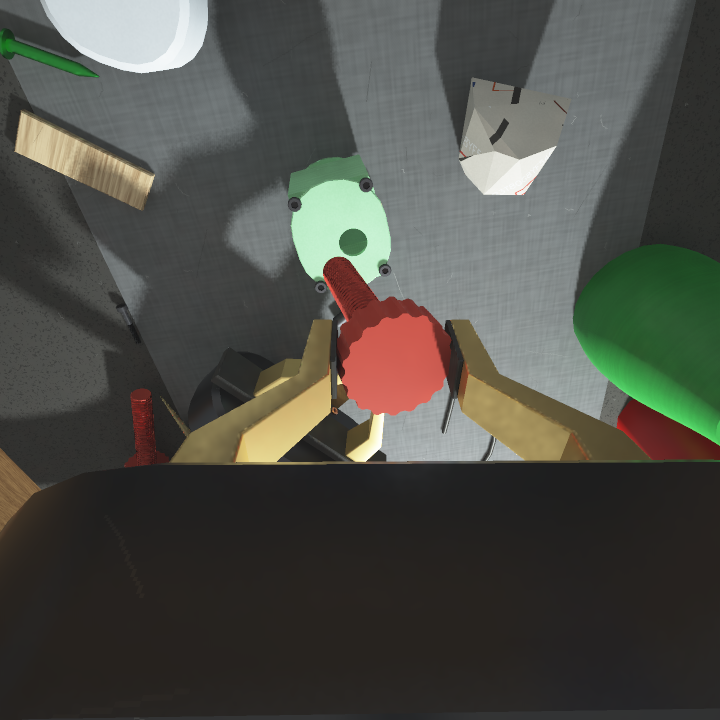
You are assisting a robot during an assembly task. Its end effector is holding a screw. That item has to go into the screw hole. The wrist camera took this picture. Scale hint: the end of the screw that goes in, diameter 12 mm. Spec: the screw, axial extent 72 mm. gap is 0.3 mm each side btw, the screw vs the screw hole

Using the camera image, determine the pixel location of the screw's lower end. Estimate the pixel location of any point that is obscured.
(337, 271)
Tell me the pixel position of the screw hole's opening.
(353, 242)
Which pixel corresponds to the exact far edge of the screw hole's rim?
(355, 256)
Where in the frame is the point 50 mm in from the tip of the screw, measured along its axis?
(374, 328)
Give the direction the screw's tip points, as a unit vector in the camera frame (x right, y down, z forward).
[-0.25, -0.49, 0.84]
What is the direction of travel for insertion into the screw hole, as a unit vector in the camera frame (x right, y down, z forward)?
[-0.09, -0.56, 0.82]
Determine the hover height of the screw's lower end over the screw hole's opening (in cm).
3.25 cm
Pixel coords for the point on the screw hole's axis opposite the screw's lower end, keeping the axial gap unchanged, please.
(360, 272)
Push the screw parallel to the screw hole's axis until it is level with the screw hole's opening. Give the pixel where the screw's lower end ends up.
(333, 241)
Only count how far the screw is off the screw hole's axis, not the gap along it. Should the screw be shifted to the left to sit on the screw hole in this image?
No
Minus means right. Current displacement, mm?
8.2 mm
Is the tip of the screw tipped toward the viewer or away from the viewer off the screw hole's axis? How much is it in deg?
Away, 2.5 degrees
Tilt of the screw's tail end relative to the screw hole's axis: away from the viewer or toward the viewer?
Toward
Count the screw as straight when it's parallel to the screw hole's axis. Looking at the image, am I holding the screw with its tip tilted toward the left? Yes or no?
Yes
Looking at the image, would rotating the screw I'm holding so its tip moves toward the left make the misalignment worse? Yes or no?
Yes
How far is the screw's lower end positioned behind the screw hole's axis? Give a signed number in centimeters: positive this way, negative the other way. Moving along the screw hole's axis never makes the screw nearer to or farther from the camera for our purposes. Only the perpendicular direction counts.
-0.21
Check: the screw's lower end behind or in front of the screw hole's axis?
In front
